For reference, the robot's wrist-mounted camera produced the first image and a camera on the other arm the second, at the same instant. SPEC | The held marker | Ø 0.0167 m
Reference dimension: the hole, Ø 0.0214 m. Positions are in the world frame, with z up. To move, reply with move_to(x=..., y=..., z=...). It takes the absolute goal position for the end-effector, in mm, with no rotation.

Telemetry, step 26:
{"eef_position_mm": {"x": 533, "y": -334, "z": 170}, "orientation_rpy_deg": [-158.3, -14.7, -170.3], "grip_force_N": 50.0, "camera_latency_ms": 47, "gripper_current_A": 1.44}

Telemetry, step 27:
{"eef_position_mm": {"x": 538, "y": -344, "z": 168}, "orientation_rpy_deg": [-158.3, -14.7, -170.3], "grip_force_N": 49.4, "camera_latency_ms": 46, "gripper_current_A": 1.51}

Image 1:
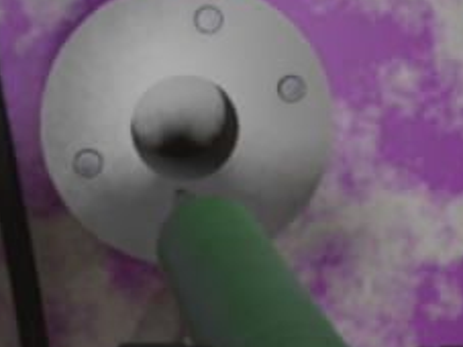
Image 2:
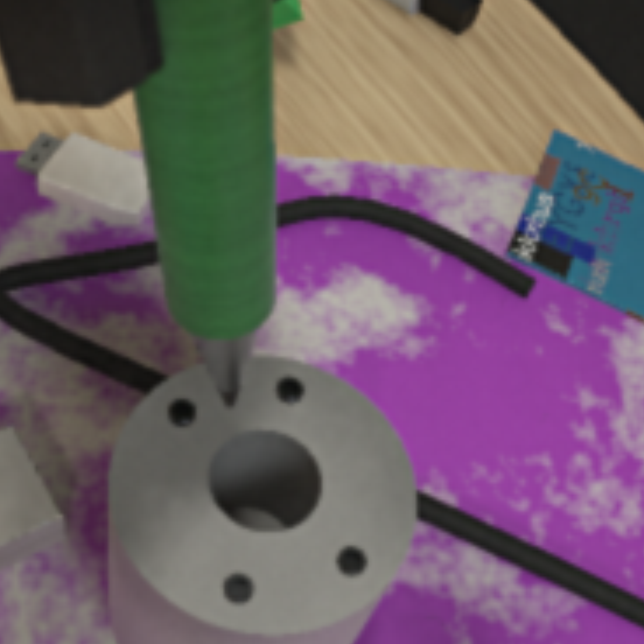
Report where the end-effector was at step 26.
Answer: {"x": 533, "y": -334, "z": 170}

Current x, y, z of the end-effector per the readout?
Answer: {"x": 538, "y": -344, "z": 168}
